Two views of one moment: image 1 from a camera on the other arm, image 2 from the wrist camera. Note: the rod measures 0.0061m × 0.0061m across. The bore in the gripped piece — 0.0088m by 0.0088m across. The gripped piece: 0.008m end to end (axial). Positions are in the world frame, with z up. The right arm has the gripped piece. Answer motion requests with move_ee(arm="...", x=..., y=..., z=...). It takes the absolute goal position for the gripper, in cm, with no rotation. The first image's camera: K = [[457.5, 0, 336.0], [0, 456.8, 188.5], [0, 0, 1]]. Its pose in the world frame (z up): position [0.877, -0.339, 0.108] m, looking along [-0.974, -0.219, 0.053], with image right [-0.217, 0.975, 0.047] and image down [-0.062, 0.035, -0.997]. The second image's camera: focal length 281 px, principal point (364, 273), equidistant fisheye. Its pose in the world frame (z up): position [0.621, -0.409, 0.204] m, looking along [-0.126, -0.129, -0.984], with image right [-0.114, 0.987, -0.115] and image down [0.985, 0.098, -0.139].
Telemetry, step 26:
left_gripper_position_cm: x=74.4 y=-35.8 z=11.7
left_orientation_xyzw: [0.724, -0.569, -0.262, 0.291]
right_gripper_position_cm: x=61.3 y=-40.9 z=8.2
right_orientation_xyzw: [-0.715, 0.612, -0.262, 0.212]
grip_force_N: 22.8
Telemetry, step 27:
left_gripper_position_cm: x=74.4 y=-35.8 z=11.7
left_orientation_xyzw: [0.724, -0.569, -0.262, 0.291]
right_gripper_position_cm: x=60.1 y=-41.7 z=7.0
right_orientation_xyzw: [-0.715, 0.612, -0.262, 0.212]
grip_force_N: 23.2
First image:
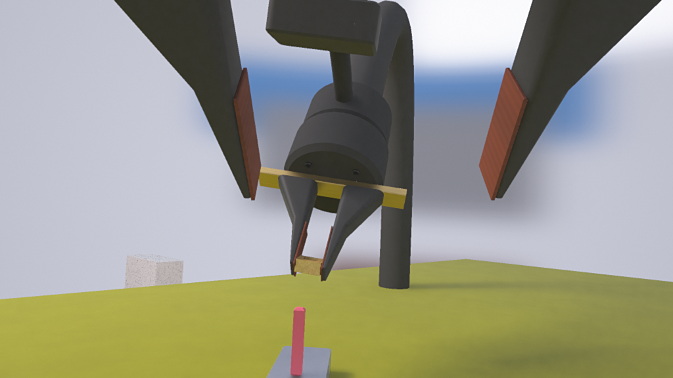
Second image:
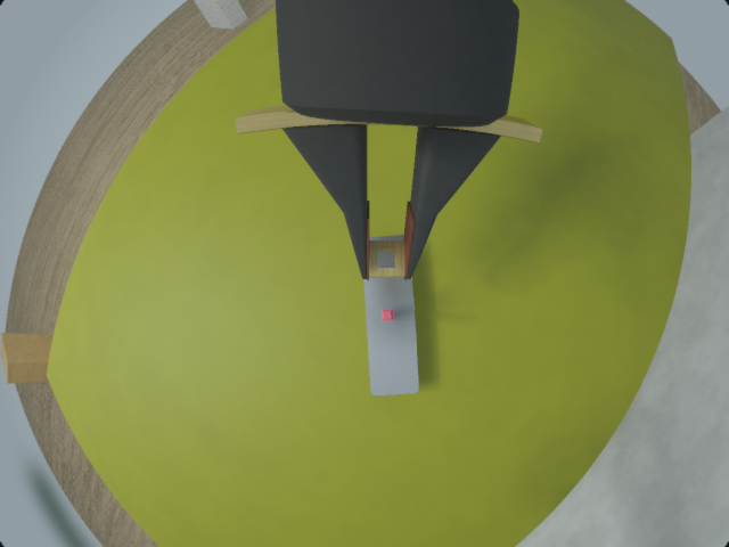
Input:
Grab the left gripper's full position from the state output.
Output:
x=74.4 y=-35.8 z=11.7
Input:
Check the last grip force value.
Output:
23.2 N
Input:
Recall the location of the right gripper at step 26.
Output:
x=61.3 y=-40.9 z=8.2
